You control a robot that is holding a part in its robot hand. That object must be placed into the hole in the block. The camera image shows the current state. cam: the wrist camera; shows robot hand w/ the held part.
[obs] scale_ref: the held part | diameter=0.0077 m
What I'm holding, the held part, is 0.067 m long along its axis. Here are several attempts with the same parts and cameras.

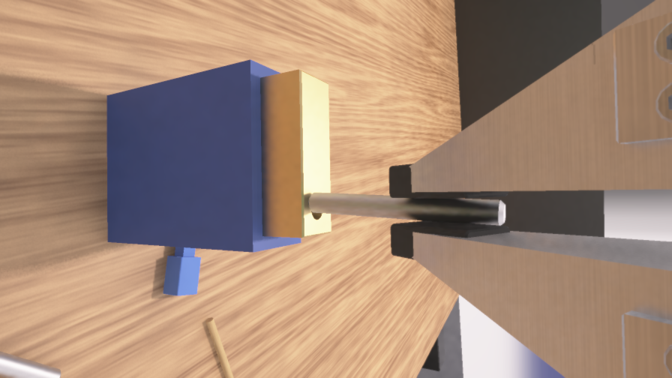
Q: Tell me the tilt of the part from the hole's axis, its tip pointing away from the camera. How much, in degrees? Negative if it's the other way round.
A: 1
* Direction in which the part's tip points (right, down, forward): [-0.87, -0.03, 0.50]

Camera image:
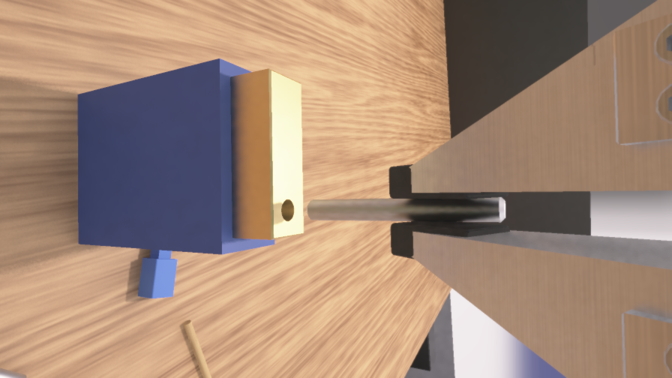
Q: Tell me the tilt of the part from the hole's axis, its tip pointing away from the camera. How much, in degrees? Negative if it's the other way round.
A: 0
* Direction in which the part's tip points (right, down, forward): [-0.88, 0.03, 0.47]

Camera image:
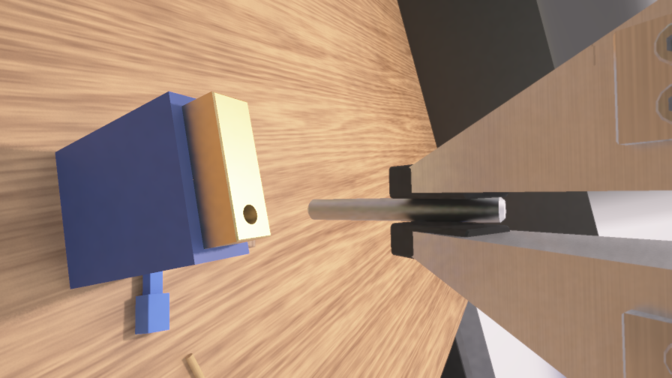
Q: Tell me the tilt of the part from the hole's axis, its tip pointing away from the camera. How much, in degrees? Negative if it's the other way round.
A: 2
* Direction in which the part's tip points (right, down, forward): [-0.87, 0.03, 0.49]

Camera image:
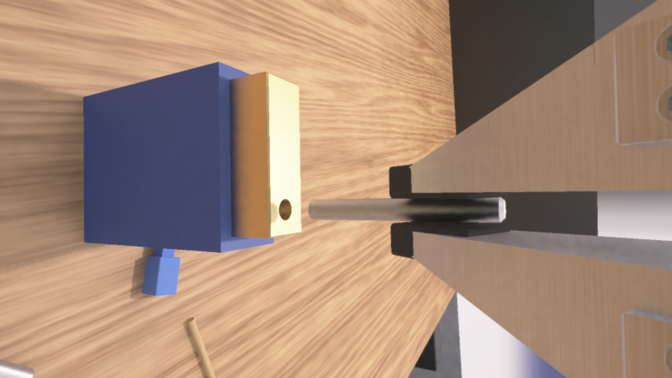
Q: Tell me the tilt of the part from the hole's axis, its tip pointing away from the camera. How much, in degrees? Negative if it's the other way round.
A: 0
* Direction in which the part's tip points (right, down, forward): [-0.87, 0.03, 0.49]

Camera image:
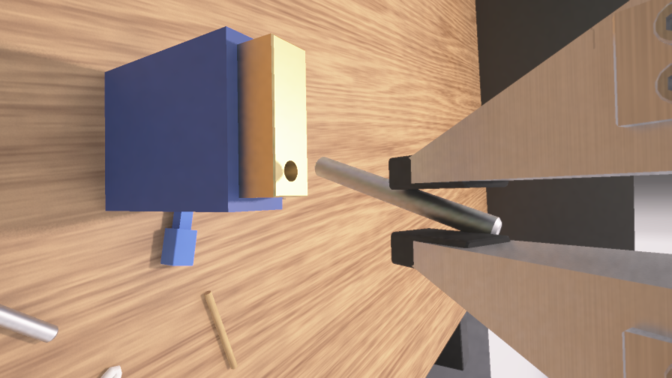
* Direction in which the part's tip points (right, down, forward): [-0.80, -0.32, 0.51]

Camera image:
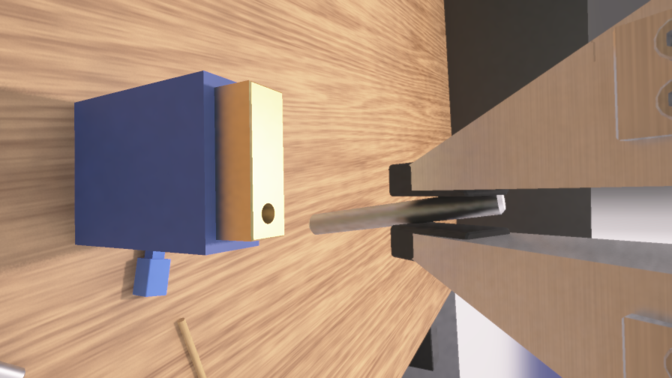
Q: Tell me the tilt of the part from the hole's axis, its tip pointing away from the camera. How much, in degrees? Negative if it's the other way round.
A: 1
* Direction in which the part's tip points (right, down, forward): [-0.86, 0.15, 0.49]

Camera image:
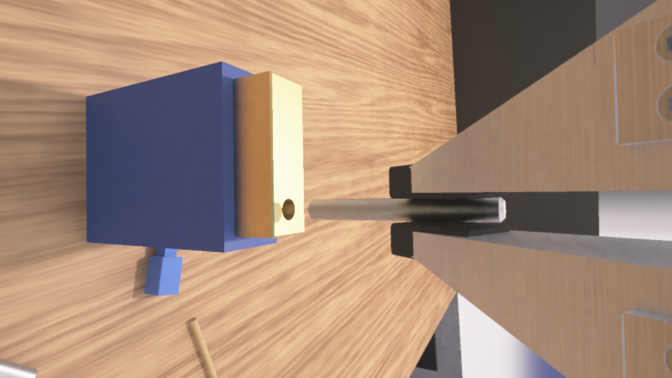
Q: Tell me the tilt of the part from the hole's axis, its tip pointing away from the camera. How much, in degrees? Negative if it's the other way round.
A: 0
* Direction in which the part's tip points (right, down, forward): [-0.87, 0.03, 0.49]

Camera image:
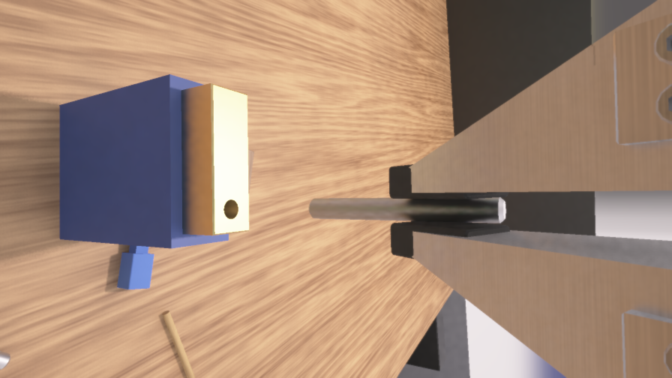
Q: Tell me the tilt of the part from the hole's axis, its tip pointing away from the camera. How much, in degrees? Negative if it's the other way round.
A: 0
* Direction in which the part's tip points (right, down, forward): [-0.86, 0.02, 0.50]
